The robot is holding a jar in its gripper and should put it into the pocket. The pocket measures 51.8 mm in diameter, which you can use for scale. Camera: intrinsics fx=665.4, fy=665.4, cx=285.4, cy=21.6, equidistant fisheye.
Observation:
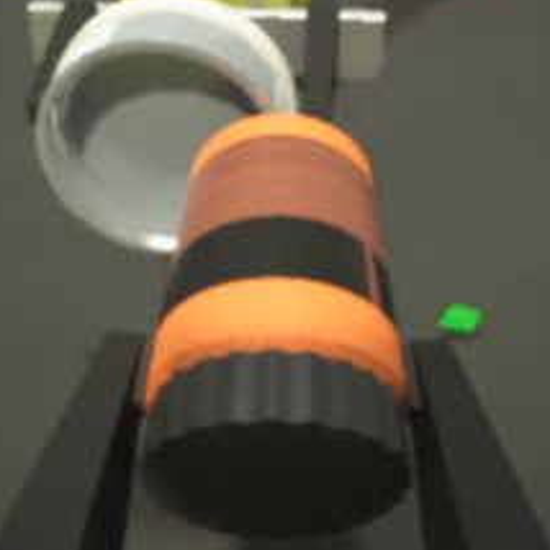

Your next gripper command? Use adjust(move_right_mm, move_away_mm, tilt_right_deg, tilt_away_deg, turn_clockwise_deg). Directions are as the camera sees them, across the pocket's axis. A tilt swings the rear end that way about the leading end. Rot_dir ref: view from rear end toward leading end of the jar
adjust(-28.6, -2.6, 0, 0, 0)
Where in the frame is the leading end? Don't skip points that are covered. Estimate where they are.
(281,187)
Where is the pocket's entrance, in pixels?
(160,158)
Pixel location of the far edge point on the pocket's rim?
(152,241)
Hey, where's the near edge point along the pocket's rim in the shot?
(170,58)
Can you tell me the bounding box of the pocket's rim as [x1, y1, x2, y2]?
[52, 57, 271, 243]
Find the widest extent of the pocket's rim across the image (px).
223 px
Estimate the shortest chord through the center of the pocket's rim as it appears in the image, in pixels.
181 px
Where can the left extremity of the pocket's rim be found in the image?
(52,138)
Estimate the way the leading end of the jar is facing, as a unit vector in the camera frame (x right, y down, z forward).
[0.01, -0.38, 0.93]
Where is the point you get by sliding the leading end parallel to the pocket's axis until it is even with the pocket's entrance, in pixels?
(281,187)
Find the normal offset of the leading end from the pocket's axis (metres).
0.0287 m
